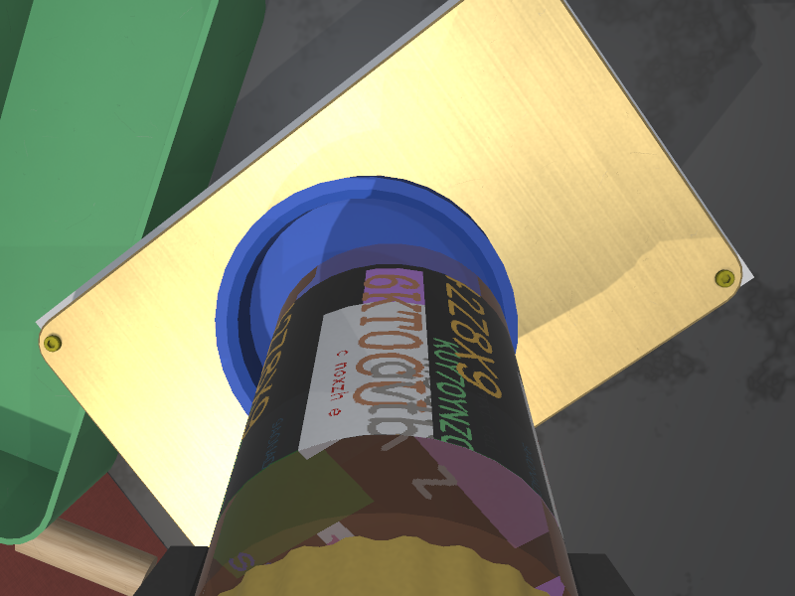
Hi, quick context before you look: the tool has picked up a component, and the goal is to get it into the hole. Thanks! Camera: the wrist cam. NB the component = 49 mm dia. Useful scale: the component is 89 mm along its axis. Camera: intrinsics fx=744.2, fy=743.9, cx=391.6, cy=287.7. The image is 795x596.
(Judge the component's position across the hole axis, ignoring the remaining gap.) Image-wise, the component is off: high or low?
Low
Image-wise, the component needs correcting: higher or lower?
Higher
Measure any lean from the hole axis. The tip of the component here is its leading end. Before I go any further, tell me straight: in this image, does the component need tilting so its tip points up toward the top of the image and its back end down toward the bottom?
No
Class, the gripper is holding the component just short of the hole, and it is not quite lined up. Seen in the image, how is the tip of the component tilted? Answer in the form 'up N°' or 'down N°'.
up 17°
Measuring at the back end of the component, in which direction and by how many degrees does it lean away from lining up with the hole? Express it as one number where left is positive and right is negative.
-3°
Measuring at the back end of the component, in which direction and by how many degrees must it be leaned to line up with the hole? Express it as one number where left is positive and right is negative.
+3°
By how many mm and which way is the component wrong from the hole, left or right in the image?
6.5 mm right
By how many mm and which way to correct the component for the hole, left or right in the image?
6.5 mm left
